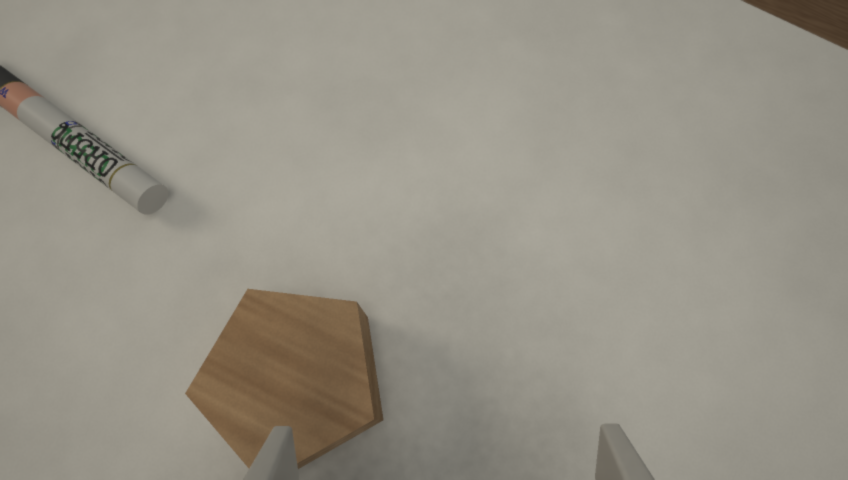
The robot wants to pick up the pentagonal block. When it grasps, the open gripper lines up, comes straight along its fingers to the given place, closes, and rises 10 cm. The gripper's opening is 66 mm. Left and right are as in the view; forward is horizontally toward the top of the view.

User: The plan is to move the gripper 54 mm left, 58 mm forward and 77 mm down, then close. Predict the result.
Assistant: It's held firmly, and lifts cleanly.

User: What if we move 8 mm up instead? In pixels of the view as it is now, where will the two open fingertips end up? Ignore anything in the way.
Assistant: [285, 456] and [608, 454]

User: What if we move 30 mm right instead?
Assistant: [430, 454] and [737, 452]
